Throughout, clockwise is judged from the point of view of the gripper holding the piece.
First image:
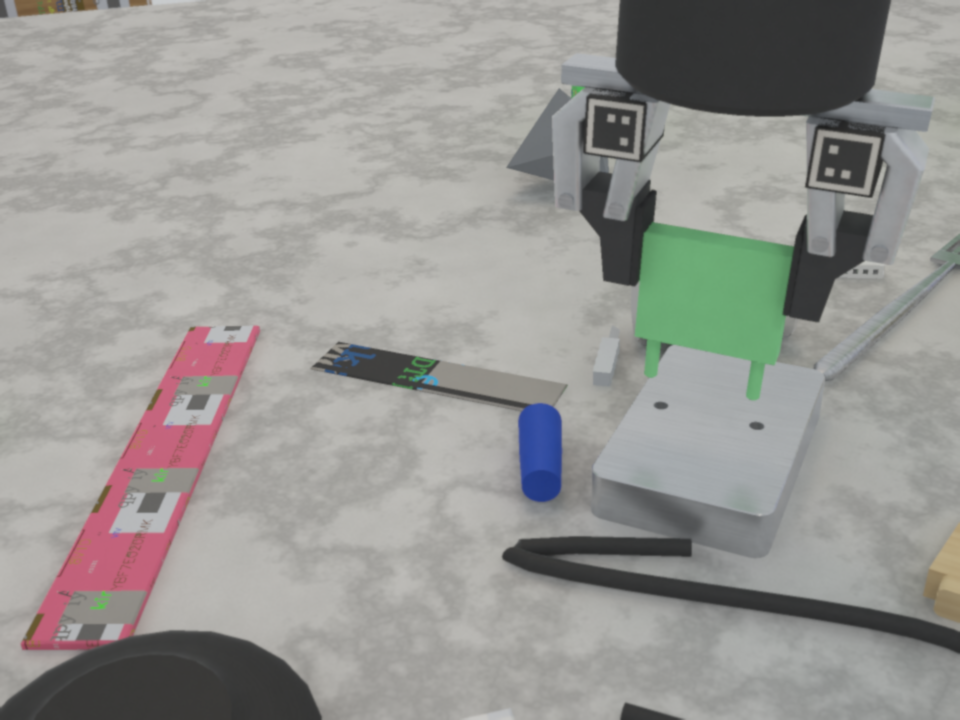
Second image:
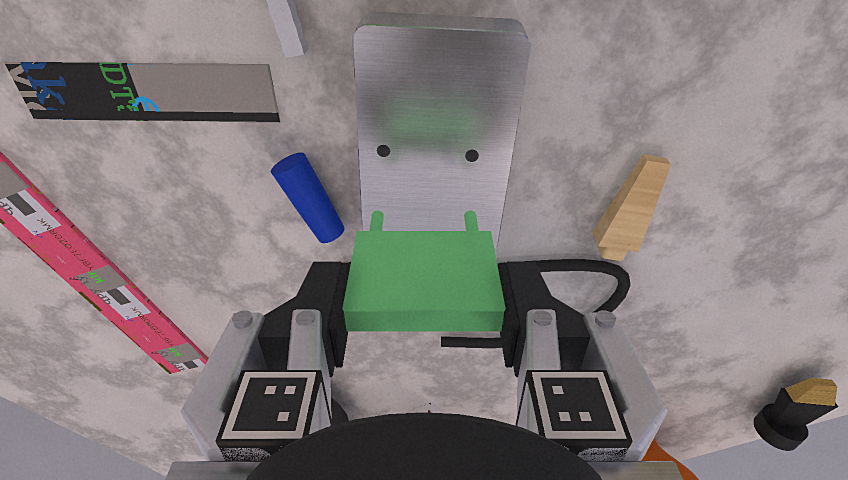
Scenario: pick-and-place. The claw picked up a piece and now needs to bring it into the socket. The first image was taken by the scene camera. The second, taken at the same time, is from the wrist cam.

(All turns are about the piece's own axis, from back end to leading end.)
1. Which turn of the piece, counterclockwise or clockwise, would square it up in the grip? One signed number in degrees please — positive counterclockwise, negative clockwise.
0
